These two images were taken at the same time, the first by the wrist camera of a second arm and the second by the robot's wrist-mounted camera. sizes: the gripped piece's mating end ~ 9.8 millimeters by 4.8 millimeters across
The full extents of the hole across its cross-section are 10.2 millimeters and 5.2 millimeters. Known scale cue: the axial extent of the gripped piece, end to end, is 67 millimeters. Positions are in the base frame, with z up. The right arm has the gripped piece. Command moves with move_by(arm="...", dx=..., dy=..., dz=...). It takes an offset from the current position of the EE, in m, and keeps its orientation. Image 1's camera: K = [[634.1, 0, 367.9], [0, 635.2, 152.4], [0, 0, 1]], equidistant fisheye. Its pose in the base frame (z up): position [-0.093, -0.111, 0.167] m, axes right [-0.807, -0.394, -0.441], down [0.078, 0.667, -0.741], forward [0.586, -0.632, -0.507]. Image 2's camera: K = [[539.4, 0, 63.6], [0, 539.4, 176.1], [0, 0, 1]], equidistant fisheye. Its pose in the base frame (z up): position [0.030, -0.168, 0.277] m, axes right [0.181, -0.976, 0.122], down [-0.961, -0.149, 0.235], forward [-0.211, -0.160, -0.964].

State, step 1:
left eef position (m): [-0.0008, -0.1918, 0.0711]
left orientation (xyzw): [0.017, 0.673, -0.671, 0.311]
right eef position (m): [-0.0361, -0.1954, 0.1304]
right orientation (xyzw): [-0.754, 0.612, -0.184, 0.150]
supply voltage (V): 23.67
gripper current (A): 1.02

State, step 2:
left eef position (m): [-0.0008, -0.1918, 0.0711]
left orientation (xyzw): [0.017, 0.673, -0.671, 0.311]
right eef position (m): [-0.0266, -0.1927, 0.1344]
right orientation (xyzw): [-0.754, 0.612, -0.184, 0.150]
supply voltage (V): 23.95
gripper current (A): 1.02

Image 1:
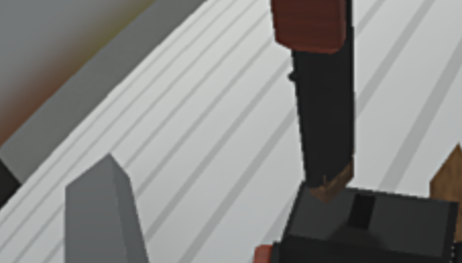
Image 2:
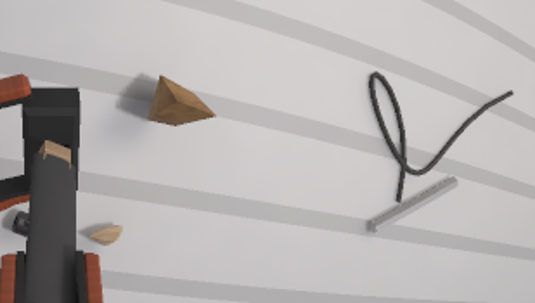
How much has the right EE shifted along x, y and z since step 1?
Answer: [0.0095, 0.0027, 0.0040]
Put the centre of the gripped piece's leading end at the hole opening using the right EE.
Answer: move_by(arm="right", dx=-0.0020, dy=-0.0017, dz=-0.0099)
